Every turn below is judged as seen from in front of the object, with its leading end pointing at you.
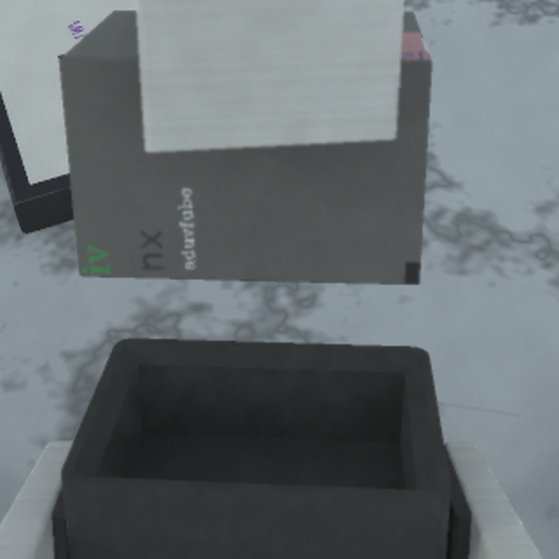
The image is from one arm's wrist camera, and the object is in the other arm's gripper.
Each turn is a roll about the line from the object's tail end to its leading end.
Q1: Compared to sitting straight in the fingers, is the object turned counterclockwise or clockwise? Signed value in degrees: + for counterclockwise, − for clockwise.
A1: 12
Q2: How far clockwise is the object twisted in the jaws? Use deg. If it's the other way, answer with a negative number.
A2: -12
